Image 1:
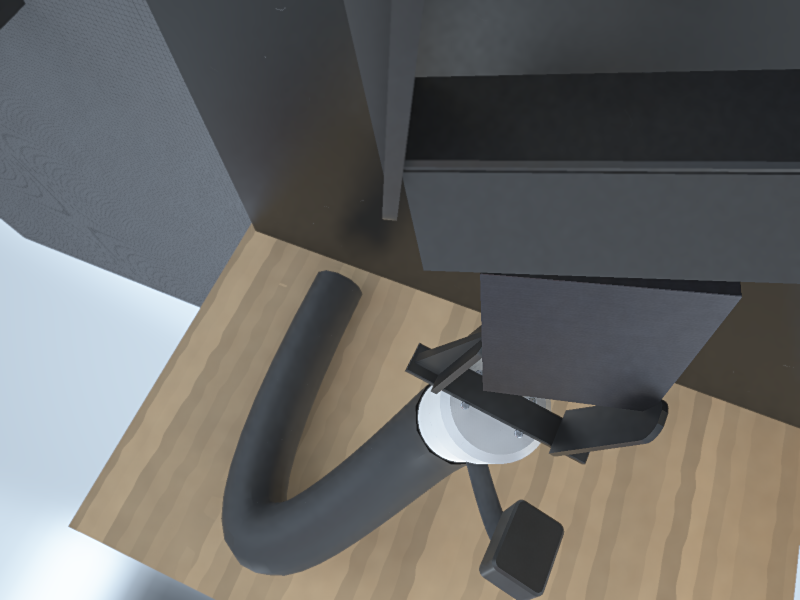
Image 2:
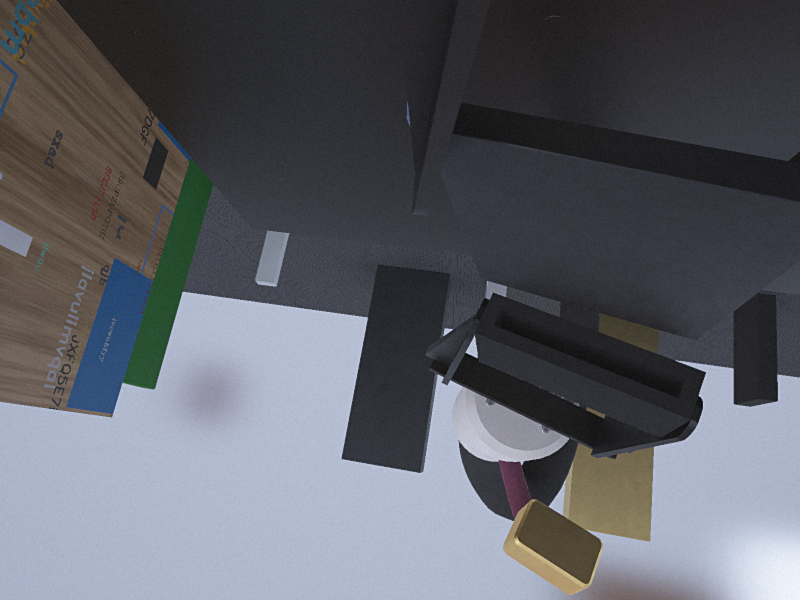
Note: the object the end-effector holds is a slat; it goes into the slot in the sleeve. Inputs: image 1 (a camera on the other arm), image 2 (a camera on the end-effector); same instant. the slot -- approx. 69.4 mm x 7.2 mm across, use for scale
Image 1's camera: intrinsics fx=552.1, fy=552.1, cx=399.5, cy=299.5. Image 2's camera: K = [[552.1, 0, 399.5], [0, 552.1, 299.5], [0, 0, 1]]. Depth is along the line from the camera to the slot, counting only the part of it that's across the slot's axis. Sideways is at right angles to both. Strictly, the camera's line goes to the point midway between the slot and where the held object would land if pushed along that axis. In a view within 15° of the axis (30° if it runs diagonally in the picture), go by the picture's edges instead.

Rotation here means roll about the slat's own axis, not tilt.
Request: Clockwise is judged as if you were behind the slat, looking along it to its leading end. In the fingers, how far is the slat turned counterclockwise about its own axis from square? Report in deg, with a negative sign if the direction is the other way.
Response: -15
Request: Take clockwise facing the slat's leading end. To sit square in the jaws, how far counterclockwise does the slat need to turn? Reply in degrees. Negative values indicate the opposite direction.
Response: -15
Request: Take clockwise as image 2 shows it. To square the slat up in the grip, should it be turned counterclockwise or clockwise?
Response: Counterclockwise
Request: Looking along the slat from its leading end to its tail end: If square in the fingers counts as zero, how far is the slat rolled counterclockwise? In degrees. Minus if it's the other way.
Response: 15
